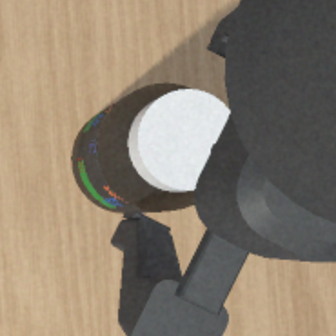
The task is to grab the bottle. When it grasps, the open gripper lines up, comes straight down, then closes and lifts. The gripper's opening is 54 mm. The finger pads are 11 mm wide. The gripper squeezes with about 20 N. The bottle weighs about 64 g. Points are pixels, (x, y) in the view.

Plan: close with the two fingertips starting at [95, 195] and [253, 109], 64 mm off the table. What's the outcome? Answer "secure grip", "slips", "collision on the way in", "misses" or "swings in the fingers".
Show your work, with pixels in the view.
Way in: clear.
The fingers overlap it by 25 mm from their tips.
Width at the pads: 36 mm
Once gripped, the pads press on it about 25° from head-on.
Weight: about 64 g
Center of mass: [149, 152], 3 mm horizontally from the middle of where it's gripped
The pads can hold that.
Answer: secure grip
